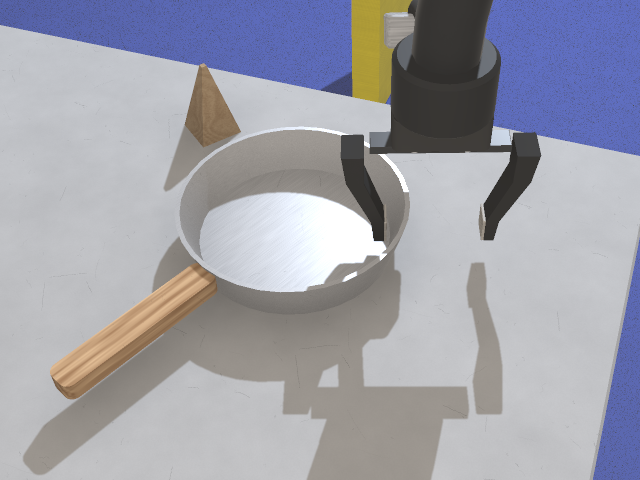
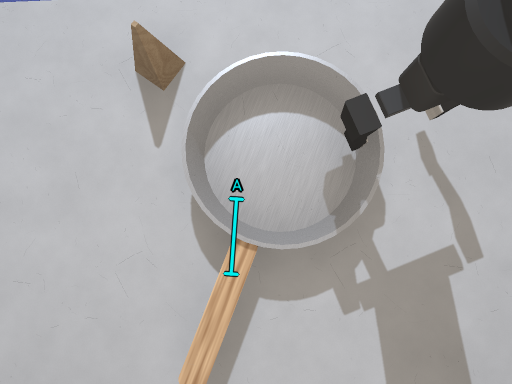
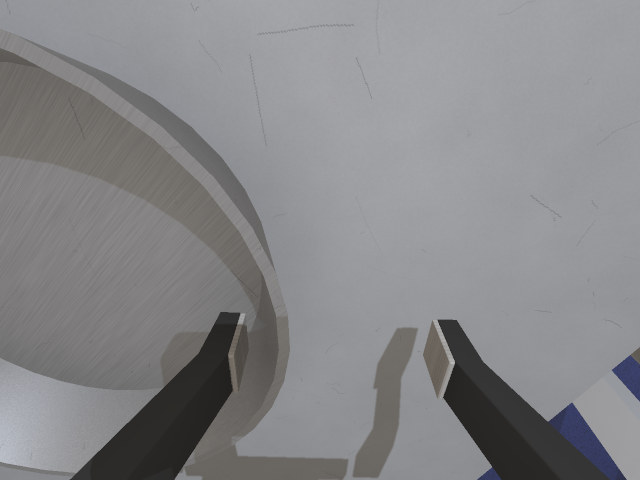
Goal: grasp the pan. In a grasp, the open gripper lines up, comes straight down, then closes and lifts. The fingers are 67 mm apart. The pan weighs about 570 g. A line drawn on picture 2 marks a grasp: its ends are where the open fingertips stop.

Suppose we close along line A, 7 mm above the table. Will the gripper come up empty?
Yes
